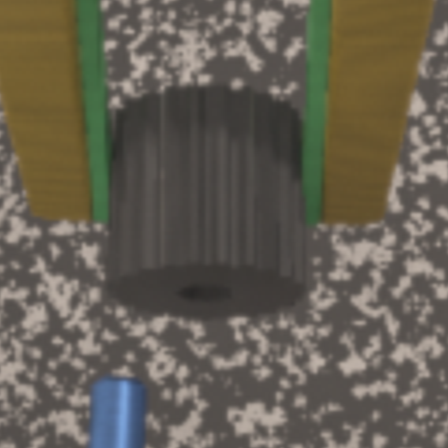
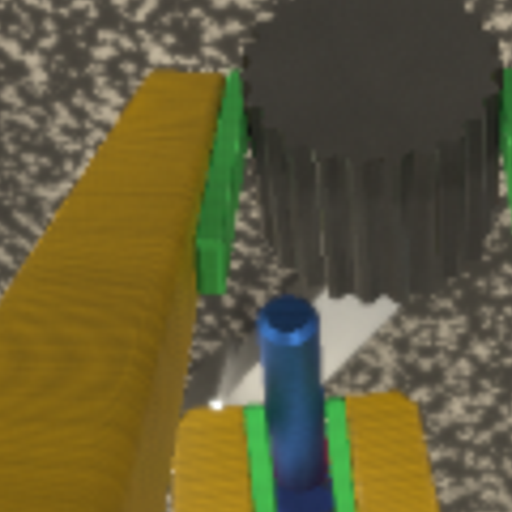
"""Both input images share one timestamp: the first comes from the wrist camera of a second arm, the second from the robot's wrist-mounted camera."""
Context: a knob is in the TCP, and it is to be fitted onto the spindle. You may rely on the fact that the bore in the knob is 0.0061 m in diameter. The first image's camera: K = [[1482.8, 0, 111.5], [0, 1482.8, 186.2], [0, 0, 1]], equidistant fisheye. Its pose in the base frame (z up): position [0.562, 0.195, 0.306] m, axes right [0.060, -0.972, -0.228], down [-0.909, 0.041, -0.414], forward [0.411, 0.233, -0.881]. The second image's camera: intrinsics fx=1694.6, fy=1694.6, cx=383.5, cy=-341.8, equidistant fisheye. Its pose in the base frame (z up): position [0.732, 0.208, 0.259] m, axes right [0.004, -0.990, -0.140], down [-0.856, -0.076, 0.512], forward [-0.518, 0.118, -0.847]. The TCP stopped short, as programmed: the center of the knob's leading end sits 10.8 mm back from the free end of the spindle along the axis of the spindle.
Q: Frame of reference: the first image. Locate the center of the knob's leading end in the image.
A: (206, 293)
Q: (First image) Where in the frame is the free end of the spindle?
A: (119, 380)
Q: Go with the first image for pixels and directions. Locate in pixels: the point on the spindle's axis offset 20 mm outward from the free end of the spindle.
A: (129, 195)
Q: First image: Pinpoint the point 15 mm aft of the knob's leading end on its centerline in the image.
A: (207, 160)
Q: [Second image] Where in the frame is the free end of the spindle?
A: (287, 314)
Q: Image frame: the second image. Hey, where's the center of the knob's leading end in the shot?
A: (378, 207)
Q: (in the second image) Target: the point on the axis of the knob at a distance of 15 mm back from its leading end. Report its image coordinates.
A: (372, 98)
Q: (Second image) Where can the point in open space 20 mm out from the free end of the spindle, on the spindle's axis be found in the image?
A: (277, 179)
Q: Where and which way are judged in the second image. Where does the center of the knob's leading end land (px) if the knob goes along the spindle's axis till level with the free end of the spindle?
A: (378, 278)
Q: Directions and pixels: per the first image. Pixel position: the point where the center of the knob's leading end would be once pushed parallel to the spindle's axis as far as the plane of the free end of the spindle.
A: (203, 393)
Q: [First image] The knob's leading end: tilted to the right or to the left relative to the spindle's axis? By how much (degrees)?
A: Right, 2 deg
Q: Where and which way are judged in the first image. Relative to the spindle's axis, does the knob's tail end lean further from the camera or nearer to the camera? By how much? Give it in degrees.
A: Nearer, 1 deg
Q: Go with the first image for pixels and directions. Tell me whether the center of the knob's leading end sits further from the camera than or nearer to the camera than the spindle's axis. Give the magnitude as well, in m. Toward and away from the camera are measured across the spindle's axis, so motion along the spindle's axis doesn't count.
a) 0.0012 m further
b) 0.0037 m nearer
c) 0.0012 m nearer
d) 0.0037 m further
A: d
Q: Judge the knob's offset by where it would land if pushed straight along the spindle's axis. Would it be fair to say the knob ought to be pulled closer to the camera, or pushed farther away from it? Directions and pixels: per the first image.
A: pulled
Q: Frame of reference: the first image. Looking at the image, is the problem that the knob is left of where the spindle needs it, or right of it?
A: It's right of it.
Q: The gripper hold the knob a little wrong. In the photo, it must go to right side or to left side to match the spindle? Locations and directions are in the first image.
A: Left side
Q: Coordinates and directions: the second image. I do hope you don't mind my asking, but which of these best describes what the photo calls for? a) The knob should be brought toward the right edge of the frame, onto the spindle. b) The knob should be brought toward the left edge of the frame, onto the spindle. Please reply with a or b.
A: b
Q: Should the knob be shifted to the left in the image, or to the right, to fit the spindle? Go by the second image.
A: It should be shifted to the left.
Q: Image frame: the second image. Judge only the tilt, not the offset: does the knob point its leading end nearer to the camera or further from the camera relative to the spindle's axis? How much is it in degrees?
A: Further, 1 deg
